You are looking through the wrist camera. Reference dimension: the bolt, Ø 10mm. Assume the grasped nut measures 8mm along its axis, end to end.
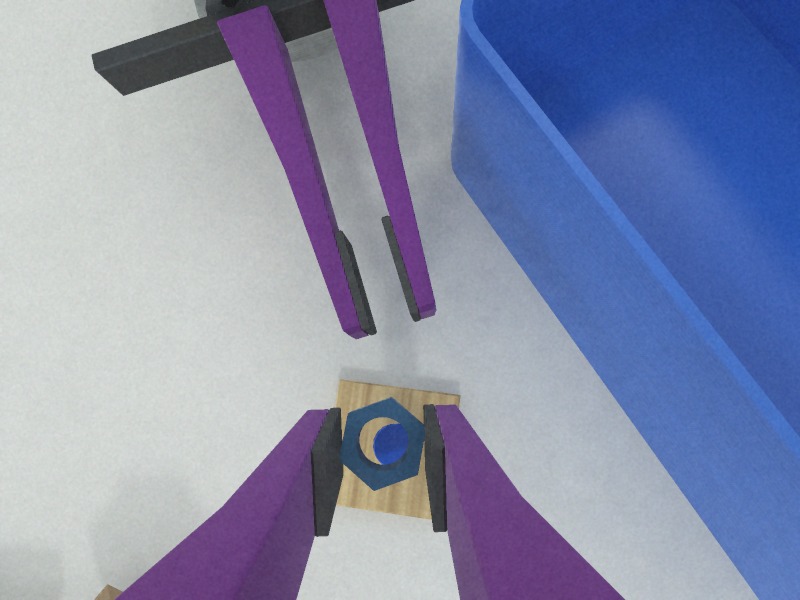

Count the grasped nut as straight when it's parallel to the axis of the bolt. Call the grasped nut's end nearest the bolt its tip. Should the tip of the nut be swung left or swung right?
It should be swung right.
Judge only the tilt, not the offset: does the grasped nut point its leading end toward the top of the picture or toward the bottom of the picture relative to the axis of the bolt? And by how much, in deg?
up, 5°
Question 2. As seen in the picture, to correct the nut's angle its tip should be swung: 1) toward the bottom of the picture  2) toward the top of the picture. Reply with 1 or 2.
1
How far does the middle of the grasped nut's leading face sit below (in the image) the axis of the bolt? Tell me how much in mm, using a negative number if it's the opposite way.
-1.5
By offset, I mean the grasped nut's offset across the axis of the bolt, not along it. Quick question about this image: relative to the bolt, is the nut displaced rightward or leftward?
It's displaced leftward.
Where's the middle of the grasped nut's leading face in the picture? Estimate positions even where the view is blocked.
[383, 439]
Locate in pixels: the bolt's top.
[394, 446]
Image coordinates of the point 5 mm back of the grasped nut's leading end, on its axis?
[383, 442]
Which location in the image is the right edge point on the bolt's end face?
[416, 446]
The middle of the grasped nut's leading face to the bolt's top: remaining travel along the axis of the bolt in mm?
Hard to tell when looking along the axis: roughly 0 to 11 mm. A side view would settle it.
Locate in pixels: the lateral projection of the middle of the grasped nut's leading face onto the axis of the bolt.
[393, 446]
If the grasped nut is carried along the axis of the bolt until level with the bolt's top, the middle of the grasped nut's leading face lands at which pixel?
[385, 439]
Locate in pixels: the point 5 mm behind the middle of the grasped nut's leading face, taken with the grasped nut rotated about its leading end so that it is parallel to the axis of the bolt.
[381, 439]
